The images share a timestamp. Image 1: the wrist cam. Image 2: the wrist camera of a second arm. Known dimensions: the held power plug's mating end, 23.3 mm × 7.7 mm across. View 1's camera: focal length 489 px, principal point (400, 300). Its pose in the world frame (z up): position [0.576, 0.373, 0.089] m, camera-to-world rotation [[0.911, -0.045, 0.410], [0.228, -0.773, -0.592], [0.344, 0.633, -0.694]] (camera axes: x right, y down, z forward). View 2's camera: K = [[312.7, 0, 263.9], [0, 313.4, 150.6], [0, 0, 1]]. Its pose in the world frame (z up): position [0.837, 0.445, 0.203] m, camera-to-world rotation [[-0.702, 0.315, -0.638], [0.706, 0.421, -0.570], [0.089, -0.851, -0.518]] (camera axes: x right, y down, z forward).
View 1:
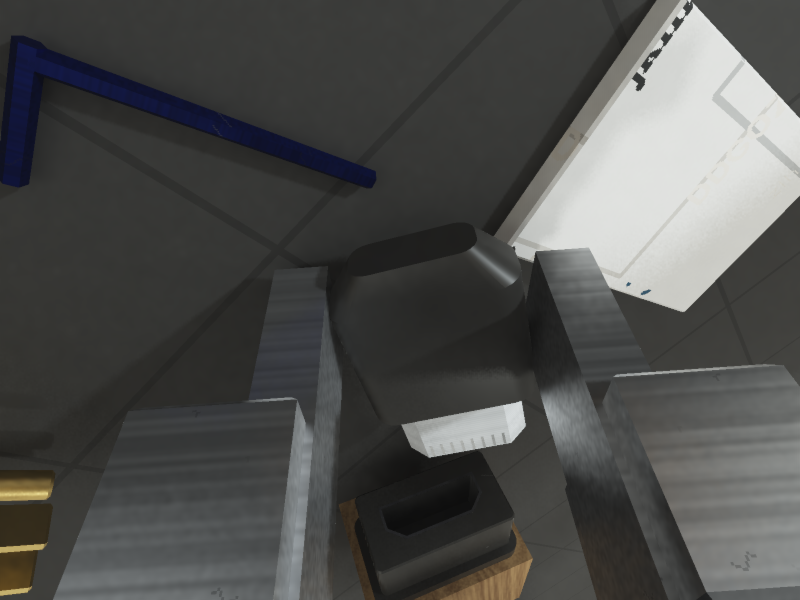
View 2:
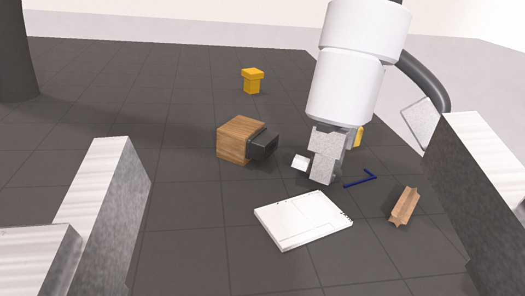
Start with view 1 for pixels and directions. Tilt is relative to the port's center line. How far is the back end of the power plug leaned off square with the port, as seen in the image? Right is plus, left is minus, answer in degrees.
-12°
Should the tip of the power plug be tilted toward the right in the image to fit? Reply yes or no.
no
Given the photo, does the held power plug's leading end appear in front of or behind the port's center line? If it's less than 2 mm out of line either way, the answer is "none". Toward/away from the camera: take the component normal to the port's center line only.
Behind
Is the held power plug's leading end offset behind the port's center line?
Yes
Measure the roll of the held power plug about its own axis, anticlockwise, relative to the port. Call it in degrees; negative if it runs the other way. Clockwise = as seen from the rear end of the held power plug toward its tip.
-18
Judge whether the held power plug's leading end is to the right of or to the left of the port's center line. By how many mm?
Right, 7 mm
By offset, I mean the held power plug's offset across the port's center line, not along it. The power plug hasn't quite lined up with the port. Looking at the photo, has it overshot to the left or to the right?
It has overshot to the right.
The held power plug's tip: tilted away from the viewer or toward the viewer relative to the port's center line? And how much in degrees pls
Toward, 3 degrees
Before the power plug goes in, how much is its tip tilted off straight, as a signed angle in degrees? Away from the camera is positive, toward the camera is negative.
-3°
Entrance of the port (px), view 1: (433, 506)
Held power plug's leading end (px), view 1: (467, 434)
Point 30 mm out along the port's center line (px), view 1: (430, 440)
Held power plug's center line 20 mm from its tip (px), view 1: (447, 369)
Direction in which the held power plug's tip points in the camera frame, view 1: [0.26, 0.74, 0.62]
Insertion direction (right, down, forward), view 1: [0.06, 0.72, 0.69]
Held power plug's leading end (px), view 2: (294, 159)
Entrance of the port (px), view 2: (271, 147)
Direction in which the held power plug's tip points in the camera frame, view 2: [-0.93, -0.34, 0.14]
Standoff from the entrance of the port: 28 mm
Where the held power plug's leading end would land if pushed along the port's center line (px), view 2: (268, 150)
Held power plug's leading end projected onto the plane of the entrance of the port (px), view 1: (463, 495)
